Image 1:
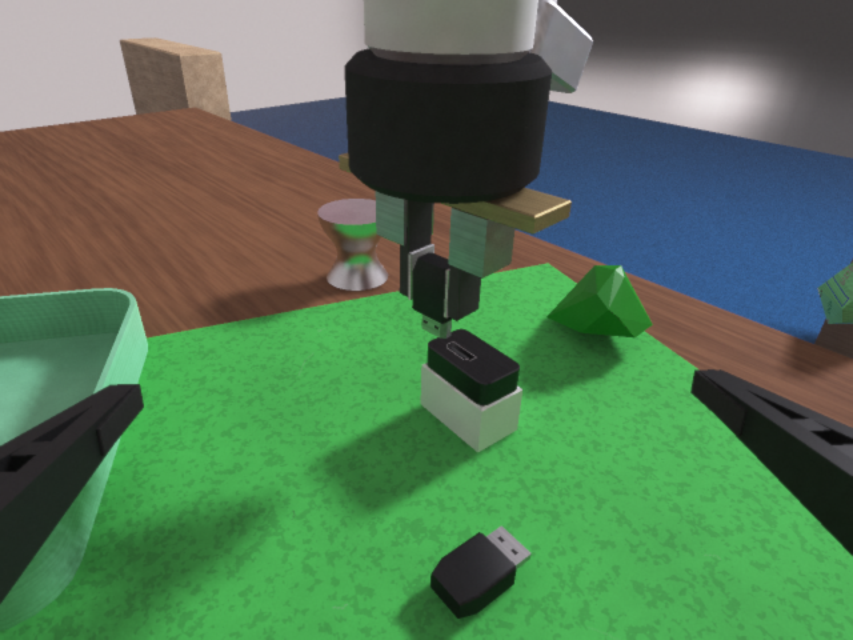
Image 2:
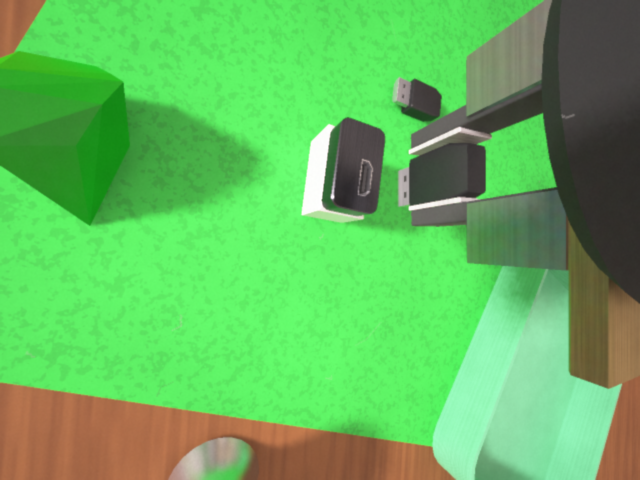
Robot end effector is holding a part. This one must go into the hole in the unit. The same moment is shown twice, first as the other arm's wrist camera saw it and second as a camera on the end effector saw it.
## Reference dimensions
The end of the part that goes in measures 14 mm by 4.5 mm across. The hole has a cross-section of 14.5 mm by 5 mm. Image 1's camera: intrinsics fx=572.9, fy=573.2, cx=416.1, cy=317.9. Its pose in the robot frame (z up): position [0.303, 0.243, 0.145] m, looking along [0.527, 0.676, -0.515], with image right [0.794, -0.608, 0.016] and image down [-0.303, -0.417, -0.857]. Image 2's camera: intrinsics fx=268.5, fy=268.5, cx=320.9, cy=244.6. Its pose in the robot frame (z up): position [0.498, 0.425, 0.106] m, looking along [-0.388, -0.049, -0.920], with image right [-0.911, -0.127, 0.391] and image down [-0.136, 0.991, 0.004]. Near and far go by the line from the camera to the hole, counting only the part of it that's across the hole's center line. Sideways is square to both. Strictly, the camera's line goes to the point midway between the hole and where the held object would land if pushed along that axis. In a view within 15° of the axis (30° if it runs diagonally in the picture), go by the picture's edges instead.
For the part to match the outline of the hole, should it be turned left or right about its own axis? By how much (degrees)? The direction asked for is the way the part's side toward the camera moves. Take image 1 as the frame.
left, 8°
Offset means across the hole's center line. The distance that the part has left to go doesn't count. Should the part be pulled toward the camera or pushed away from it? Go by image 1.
pushed
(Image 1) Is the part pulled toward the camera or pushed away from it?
pulled
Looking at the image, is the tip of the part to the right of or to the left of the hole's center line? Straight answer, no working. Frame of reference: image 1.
left
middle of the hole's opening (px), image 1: (459, 351)
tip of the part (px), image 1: (434, 331)
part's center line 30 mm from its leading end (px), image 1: (437, 265)
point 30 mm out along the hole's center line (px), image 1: (464, 288)
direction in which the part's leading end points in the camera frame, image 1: [-0.02, 0.86, 0.52]
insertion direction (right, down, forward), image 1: [-0.02, 0.86, 0.52]
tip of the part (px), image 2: (402, 189)
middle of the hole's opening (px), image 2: (365, 178)
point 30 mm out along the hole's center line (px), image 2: (416, 157)
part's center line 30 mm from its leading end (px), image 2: (470, 170)
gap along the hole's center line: 11.5 mm
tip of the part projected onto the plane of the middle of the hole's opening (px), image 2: (384, 194)
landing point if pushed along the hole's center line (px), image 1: (433, 355)
